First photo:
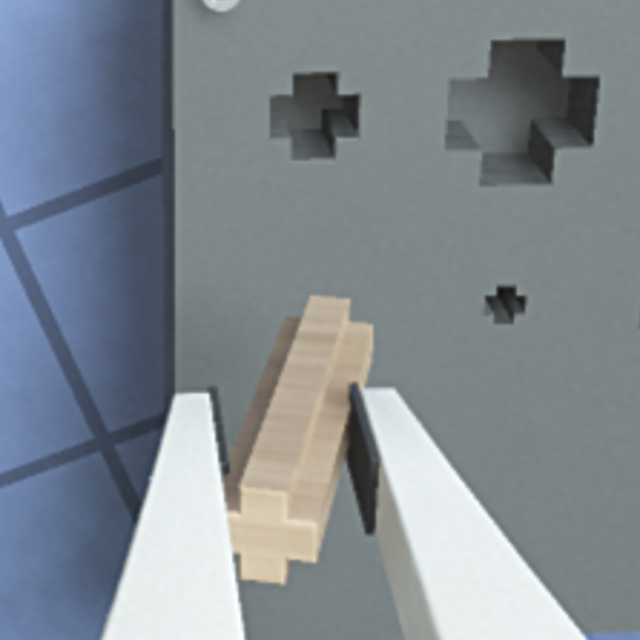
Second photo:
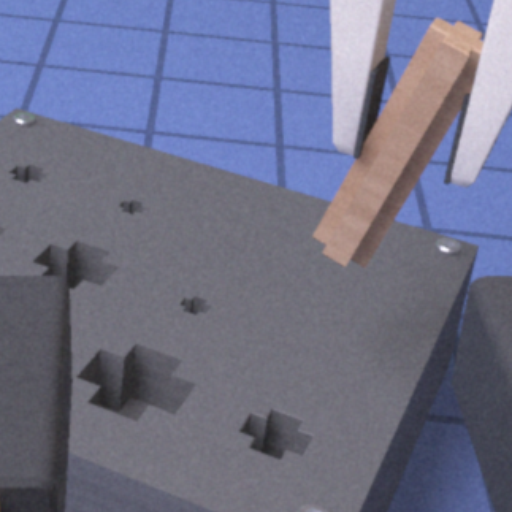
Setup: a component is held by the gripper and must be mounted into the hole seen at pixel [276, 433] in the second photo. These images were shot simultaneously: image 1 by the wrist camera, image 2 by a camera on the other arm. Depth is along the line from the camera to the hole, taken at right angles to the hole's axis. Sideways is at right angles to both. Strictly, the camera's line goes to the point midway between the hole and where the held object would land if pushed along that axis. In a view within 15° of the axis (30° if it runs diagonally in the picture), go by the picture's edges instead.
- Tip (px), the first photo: (329, 336)
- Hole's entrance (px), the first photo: (314, 117)
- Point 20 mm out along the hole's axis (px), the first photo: (337, 171)
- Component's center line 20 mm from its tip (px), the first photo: (300, 422)
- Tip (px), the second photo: (341, 247)
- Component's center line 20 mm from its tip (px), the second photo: (396, 152)
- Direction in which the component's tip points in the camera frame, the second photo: [-0.33, 0.77, 0.54]
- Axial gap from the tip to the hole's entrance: 27.6 mm
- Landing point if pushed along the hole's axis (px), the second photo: (316, 380)
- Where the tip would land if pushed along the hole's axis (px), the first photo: (298, 244)

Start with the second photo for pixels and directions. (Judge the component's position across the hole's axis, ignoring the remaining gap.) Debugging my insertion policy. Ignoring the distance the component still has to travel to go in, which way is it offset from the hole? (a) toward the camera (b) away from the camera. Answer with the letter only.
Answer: b

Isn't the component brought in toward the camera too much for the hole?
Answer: No

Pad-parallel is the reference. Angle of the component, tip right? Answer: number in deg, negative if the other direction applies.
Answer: -16.1

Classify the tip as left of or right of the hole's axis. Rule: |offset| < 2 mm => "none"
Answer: Right

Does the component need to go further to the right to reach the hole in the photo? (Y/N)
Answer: N

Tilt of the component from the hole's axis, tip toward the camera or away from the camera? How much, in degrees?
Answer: Away, 2.1°

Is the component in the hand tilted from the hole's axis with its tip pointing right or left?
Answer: Left
